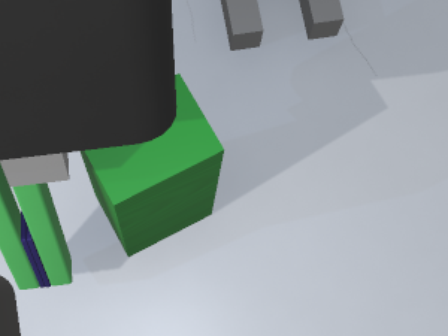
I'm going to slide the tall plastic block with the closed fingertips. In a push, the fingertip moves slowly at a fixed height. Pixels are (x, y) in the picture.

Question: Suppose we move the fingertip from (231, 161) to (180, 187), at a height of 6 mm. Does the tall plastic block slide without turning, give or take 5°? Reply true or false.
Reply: true
